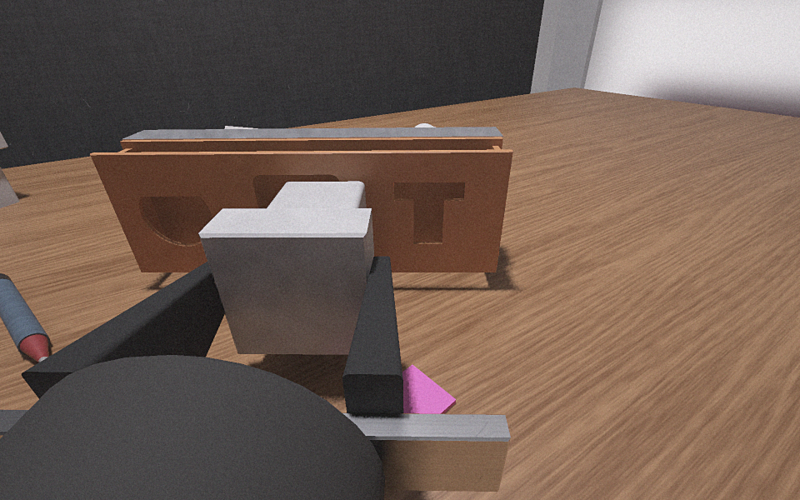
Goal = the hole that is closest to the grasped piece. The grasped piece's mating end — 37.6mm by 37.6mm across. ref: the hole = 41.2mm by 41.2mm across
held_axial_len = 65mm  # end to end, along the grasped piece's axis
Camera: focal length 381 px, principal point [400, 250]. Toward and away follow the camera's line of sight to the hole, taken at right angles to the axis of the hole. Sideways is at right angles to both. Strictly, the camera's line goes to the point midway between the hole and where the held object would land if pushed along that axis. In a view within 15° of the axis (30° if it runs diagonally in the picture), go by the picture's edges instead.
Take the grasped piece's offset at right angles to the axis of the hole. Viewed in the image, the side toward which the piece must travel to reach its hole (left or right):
Left
